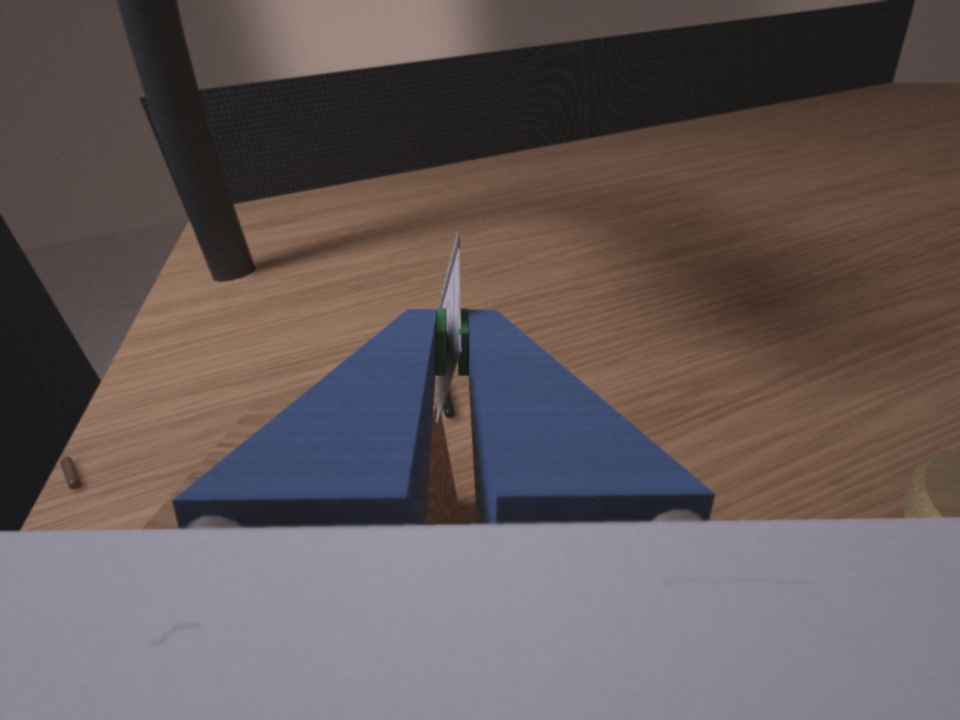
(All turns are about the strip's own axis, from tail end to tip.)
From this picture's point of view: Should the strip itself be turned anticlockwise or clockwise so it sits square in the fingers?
anticlockwise
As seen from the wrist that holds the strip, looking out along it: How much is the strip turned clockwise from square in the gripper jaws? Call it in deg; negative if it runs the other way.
13
